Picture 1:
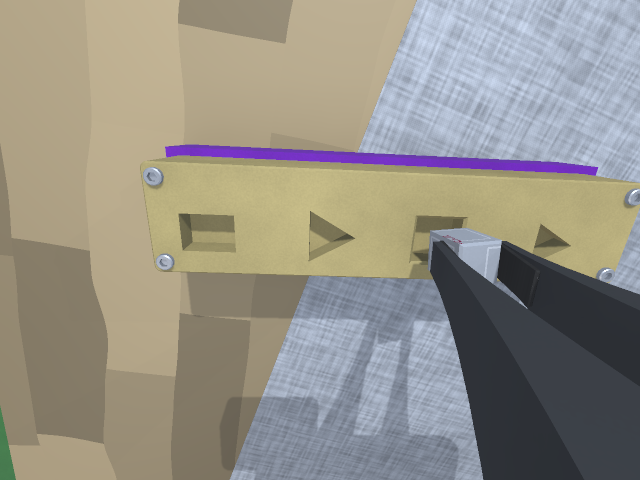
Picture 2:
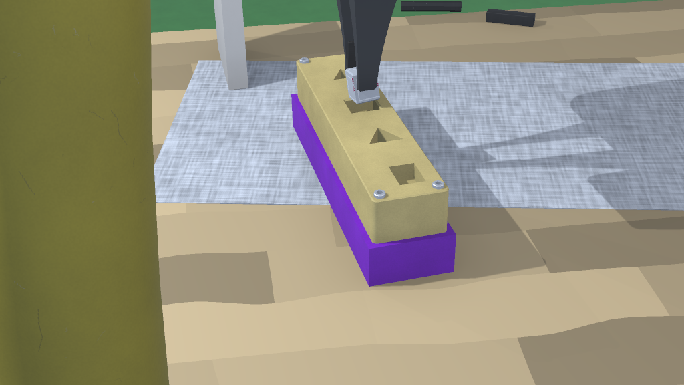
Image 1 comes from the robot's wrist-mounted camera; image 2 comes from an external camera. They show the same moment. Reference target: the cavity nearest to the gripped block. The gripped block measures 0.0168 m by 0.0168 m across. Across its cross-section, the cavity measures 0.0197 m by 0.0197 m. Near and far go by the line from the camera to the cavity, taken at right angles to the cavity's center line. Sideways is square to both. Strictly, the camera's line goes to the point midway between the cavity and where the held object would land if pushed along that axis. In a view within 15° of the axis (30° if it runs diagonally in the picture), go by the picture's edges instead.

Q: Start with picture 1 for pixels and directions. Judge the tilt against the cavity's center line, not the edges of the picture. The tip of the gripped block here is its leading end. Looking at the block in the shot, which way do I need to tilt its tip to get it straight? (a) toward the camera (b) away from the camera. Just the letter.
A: b
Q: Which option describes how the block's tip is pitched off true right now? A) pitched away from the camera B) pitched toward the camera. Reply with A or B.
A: B
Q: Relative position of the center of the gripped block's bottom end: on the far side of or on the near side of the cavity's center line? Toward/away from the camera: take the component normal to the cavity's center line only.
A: far side
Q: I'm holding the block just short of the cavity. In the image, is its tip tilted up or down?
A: Down
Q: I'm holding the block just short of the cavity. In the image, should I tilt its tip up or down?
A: Up
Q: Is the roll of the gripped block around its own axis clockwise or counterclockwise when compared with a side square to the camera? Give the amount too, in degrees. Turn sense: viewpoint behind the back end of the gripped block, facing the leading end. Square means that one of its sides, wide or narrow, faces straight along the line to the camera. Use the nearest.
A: 29° counterclockwise
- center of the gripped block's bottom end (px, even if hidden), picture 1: (445, 248)
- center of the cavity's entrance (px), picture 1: (437, 241)
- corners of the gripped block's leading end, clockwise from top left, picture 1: (430, 232), (463, 229), (460, 263), (428, 266)
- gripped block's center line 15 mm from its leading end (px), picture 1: (468, 259)
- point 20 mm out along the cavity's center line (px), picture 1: (458, 260)
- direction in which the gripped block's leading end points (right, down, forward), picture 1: [-0.20, -0.24, 0.95]
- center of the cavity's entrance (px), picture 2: (362, 103)
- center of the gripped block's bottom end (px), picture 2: (364, 98)
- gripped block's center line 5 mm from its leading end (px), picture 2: (363, 91)
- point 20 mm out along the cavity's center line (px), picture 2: (362, 76)
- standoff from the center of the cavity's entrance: 2.0 mm
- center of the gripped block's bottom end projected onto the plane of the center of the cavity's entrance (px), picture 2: (364, 101)
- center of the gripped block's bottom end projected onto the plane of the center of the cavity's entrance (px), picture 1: (444, 246)
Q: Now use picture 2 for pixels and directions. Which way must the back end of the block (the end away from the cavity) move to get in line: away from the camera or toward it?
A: Toward it
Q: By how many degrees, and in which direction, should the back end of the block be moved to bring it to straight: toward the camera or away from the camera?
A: 8°, toward the camera
